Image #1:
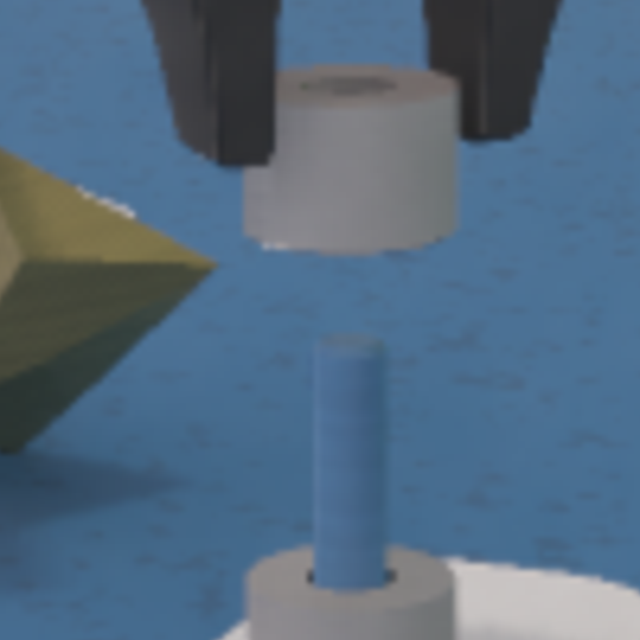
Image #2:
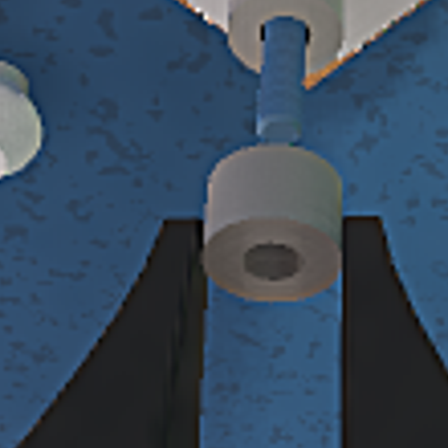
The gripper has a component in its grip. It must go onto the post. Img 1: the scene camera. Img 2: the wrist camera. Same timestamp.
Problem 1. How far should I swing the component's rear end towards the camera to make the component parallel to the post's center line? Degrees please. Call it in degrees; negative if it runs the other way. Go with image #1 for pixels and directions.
0
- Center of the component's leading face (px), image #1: (349, 230)
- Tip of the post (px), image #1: (349, 340)
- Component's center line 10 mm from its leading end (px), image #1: (349, 107)
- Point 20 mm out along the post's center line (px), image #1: (347, 97)
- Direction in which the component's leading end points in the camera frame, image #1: [0.02, 0.96, 0.27]
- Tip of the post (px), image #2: (279, 133)
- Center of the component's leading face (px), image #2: (275, 188)
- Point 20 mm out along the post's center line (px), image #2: (272, 253)
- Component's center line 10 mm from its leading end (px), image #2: (272, 250)
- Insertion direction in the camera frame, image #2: [-0.01, -0.80, 0.60]
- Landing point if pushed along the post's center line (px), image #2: (278, 136)
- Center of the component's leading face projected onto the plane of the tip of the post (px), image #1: (350, 341)
